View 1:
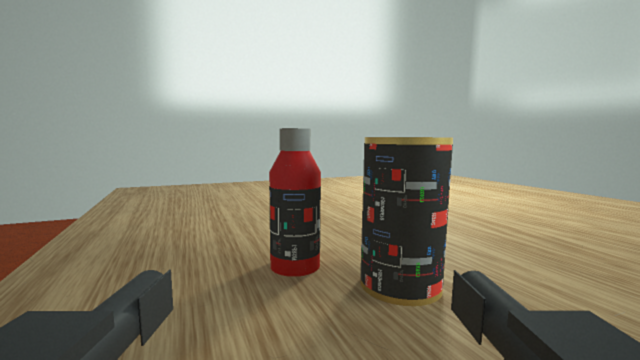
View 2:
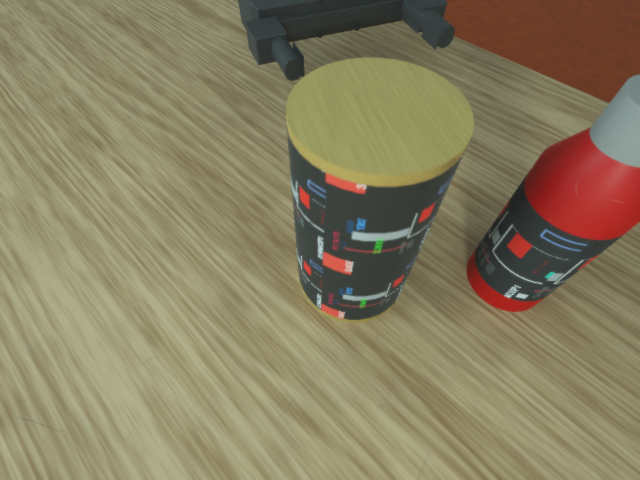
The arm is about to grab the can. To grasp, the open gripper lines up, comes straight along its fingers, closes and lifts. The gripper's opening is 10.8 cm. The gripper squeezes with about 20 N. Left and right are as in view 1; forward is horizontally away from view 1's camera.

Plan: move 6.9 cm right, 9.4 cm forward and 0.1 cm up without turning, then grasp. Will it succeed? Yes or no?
No

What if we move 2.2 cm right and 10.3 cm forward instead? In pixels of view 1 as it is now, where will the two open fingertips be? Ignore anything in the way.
(272, 219) and (422, 220)

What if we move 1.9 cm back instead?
(144, 318) and (476, 317)

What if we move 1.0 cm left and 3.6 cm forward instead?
(185, 254) and (401, 254)
